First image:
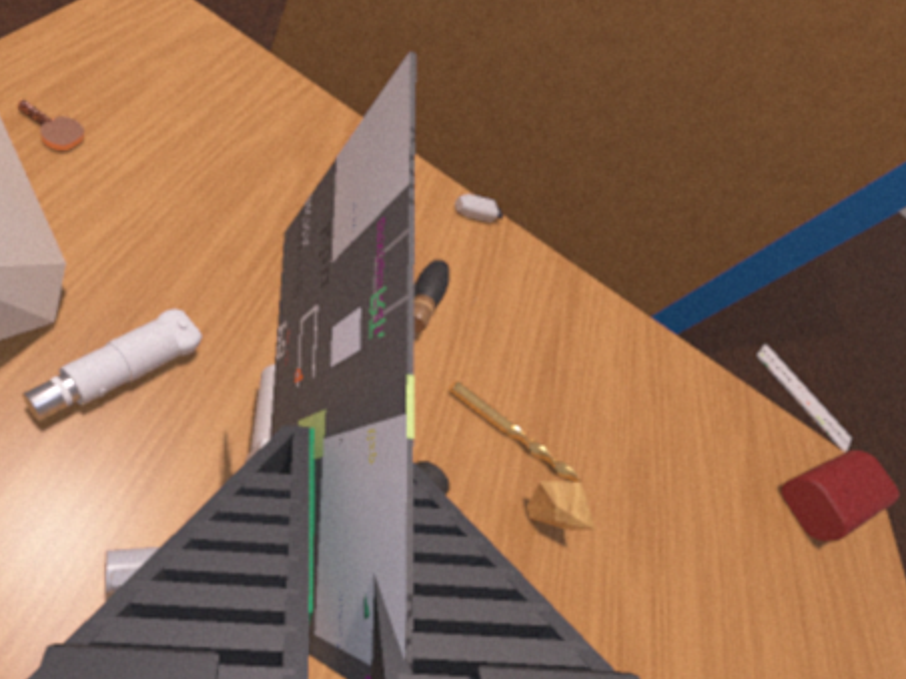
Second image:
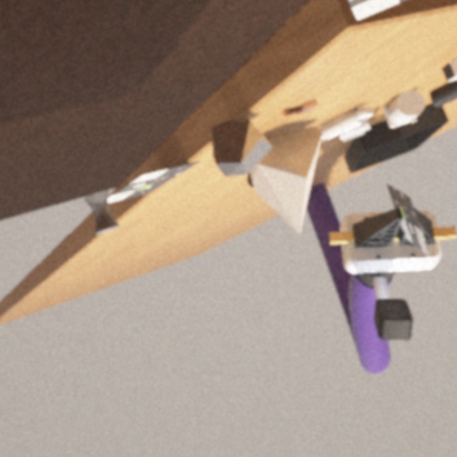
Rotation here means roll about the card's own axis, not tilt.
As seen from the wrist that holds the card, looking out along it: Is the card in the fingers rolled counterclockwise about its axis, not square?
No
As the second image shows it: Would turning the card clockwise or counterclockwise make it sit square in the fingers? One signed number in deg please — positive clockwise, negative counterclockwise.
18
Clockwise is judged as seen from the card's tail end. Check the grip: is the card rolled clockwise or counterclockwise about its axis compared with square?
Clockwise
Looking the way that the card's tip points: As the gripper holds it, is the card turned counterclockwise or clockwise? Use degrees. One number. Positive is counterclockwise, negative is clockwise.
-18
